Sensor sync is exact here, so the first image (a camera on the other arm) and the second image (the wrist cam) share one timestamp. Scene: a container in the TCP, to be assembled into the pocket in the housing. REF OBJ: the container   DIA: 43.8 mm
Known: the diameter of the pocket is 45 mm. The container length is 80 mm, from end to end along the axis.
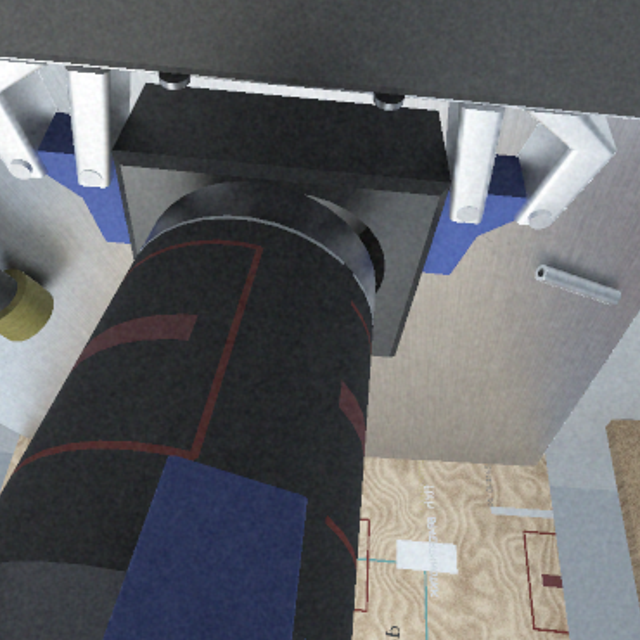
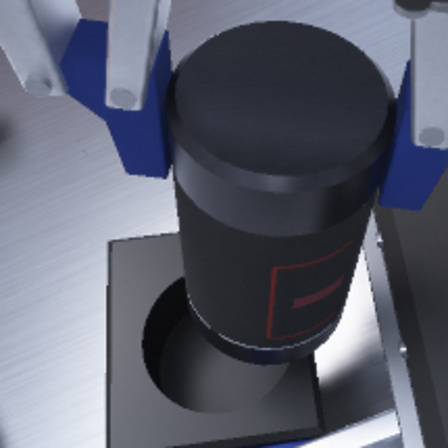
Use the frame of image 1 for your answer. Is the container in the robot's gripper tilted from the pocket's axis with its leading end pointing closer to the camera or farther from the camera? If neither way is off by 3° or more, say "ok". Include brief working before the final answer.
If it were straight, the container would be seen about 48° from end-on
It's seen about 43° from end-on
Its tail end leans 48 - 43 = 5° closer to the camera, so its leading end points farther from the camera
=> farther
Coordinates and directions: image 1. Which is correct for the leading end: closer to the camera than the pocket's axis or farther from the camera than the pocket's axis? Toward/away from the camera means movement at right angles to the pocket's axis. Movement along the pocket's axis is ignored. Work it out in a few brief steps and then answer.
Image 1: leading end at (261, 273), pocket at (287, 267)
Image 2: leading end at (266, 292), pocket at (218, 335)
Let g be the gap along the axis, d the offset away from image 1's camera, and s the offset to the right in image 1
s ≈ -5.2 mm
In image 1 it looks 1.7 mm out along the axis: 0.73 g + 0.68 d + 0.02 s = 1.7
In image 2 it looks 16.4 mm across the axis (right is positive): -0.95 d - 0.3 s = 16.4
Solving: g = 17.0 mm, d = -15.6 mm
=> closer
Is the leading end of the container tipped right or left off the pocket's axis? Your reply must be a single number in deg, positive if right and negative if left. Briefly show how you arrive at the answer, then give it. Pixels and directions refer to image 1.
Leading end at (261, 273)
30 mm back along its center line: (223, 401)
If it were straight, that would be at (239, 414)
The difference has a component of 17.2 px left
At about 6.47 px/mm, that's 17.2 / 6.47 = 2.7 mm
Its tail end leans asin(2.7 / 30) = 5° that way, so its leading end points right
=> 5
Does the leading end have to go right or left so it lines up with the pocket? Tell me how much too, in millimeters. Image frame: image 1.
5.2 mm right
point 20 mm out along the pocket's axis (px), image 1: (278, 337)
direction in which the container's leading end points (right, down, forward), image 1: [0.15, -0.63, 0.76]
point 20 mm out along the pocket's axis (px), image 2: (209, 310)
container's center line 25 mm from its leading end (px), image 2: (270, 245)
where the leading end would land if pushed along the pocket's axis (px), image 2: (270, 314)
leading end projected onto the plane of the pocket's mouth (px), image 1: (270, 215)
